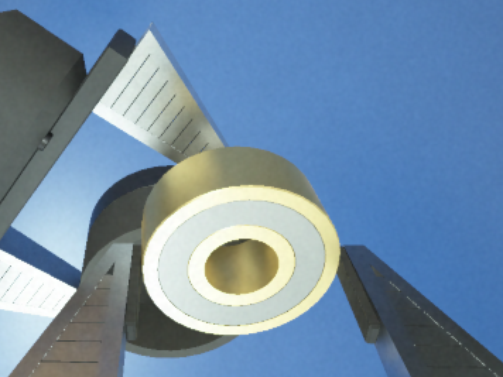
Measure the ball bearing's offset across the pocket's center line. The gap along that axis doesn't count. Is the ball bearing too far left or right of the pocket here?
right

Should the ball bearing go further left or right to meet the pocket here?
left

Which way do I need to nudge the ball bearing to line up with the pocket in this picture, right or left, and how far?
Left, 17 mm

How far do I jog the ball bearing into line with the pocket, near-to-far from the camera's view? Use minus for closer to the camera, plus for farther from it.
+23 mm
